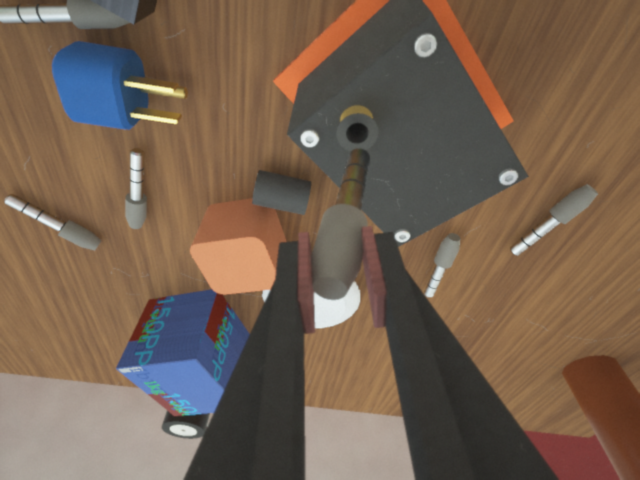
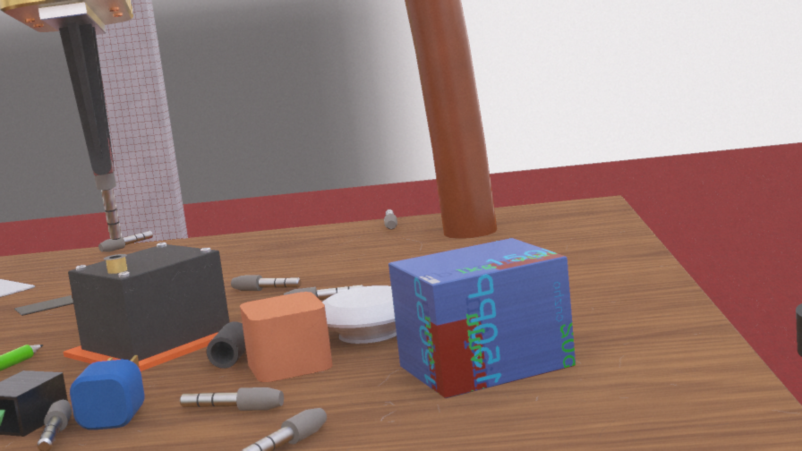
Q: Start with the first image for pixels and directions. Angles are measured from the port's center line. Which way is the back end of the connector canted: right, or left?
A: It's canted left.
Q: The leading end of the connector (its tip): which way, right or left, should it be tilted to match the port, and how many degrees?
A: Left, 9°
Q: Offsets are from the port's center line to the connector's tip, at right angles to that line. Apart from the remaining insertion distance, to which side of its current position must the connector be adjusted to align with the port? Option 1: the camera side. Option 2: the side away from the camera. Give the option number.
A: 1
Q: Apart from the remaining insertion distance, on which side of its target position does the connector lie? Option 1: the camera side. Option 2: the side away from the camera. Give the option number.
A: 2
